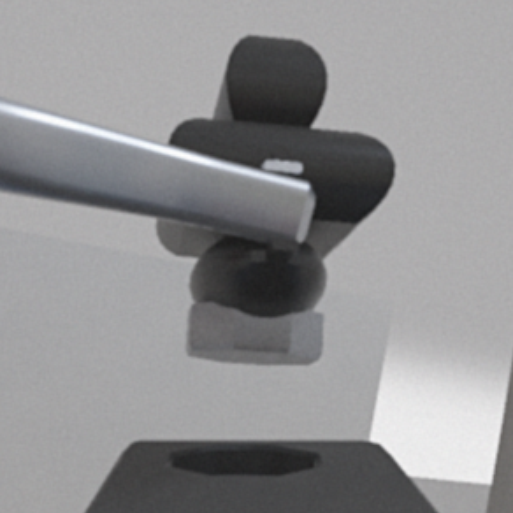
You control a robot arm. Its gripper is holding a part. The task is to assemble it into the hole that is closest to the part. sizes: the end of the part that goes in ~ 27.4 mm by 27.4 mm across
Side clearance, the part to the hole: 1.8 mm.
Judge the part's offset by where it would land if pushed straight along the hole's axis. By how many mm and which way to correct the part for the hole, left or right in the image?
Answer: 2 mm left

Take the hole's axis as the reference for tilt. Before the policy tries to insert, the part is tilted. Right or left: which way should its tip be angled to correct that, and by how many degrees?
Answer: Right, 3 degrees

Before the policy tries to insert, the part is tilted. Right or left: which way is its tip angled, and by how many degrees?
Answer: Left, 3 degrees

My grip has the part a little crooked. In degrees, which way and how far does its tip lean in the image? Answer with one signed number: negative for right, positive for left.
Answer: 3°

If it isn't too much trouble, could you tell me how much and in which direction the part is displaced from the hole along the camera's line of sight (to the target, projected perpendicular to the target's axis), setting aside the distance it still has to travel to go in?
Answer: 5 mm toward the camera

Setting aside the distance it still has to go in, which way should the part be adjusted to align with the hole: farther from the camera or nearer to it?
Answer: Farther

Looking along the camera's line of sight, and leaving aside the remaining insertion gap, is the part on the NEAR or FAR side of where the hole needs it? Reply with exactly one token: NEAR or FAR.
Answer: NEAR

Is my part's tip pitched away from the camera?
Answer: No.

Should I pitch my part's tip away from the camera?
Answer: Yes.
